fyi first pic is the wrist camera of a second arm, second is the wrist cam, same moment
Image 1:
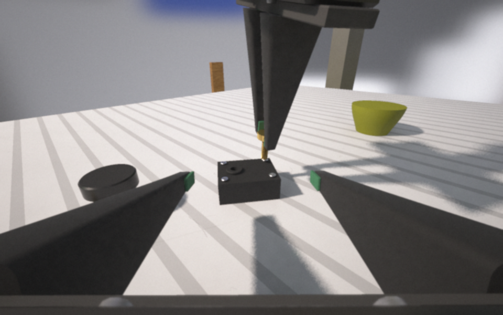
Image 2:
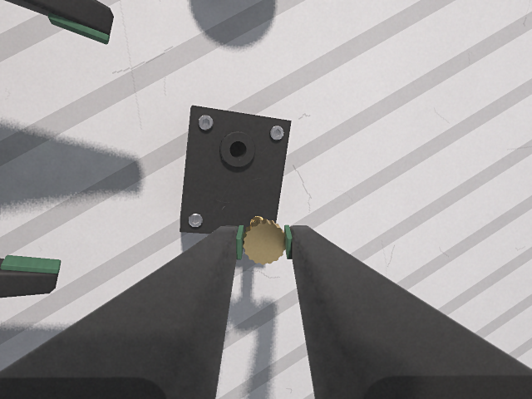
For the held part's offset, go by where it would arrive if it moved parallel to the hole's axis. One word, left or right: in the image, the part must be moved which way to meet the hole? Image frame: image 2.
left
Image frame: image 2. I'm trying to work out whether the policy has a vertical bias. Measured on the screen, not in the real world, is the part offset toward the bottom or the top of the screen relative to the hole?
Bottom
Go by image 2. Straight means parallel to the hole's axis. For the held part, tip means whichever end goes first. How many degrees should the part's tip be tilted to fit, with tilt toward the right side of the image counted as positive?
-6.6°
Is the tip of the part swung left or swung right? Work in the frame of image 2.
It's swung right.
